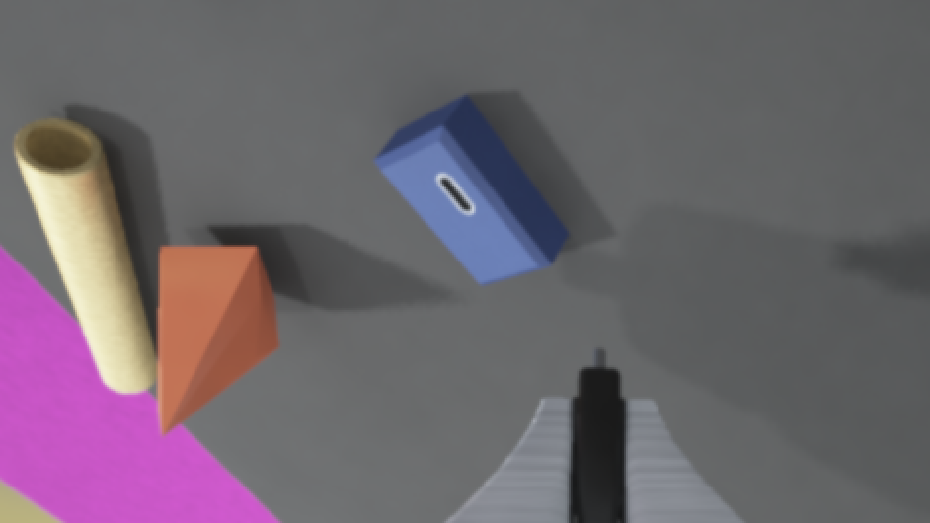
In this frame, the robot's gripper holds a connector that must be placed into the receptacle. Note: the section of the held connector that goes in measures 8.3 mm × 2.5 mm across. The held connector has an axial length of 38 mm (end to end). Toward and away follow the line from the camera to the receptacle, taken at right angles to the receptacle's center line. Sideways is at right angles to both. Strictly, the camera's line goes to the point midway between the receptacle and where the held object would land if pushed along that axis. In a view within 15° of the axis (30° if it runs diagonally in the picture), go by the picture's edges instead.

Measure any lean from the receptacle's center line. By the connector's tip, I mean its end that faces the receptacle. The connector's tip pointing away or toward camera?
away
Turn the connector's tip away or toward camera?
toward
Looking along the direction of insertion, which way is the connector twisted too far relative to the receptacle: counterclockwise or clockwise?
clockwise
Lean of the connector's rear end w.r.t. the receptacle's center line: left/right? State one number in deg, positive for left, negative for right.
-17
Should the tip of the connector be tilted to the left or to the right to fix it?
The tip should be tilted to the right.
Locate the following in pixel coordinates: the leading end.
[598, 361]
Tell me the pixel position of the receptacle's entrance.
[456, 194]
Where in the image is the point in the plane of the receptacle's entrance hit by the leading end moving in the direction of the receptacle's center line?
[634, 283]
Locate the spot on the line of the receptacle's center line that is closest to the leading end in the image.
[406, 267]
